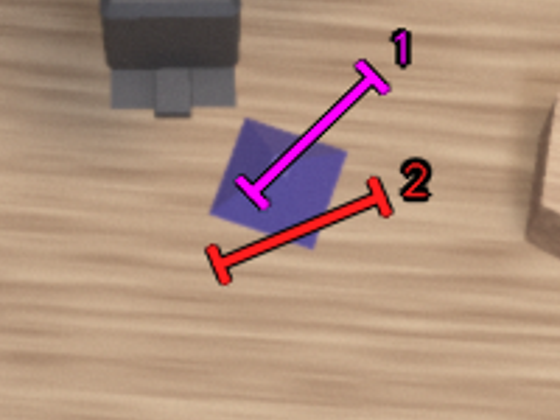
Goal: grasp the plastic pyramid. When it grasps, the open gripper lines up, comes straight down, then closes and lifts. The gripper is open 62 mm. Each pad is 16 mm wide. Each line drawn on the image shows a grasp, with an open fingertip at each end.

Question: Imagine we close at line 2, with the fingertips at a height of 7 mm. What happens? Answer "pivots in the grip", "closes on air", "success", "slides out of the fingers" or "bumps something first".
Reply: slides out of the fingers
